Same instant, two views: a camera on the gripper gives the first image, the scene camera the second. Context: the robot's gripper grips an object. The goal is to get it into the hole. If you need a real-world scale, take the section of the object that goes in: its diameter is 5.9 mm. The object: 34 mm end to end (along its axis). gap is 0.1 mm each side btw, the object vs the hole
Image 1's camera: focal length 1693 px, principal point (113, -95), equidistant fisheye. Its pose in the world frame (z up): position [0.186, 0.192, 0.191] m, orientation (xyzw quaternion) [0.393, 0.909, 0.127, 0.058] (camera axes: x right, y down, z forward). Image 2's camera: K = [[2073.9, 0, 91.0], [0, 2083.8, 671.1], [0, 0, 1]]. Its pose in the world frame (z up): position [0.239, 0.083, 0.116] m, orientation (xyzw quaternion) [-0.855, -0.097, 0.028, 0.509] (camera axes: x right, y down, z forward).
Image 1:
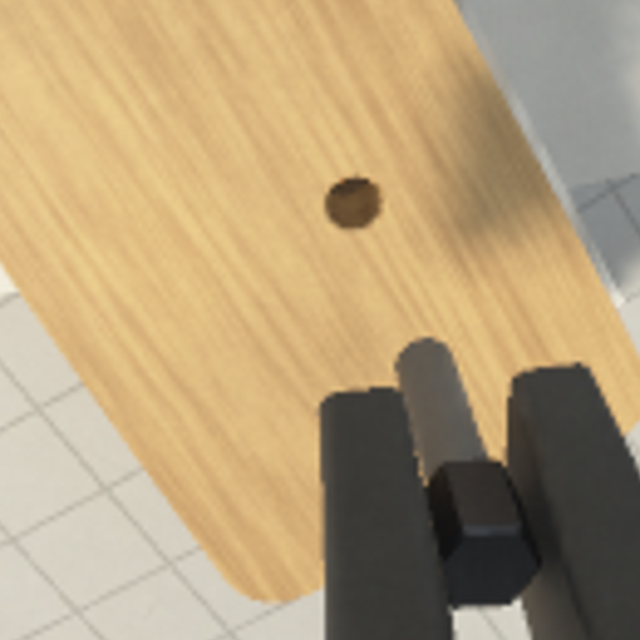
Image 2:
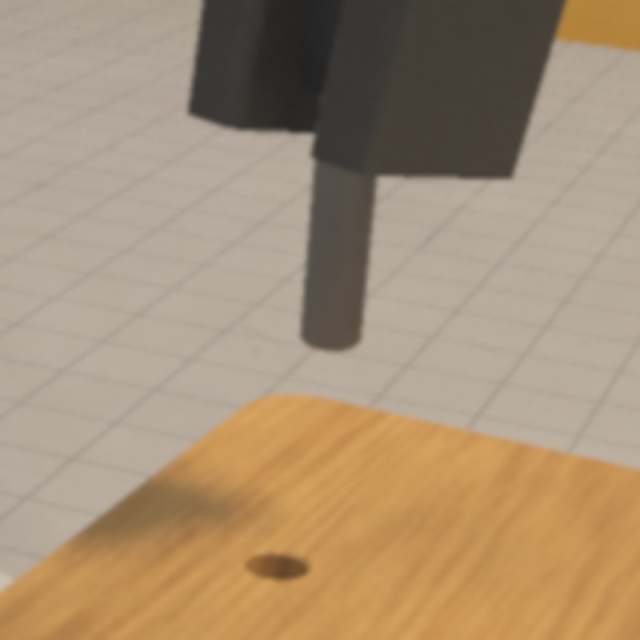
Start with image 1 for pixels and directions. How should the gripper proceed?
Shift the object 2 mm left and 9 mm to the near side. Then slide it straight in.
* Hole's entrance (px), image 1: (354, 204)
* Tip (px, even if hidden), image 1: (423, 362)
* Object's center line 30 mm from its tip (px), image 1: (478, 540)
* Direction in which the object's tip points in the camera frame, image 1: [0.01, -0.25, 0.97]
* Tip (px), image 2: (330, 342)
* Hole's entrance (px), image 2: (276, 564)
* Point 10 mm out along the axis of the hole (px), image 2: (286, 467)
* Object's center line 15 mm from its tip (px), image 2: (344, 186)
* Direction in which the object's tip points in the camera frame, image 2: [-0.03, 0.87, 0.50]
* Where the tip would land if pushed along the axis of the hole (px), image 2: (309, 530)
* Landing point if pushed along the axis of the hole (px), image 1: (395, 268)
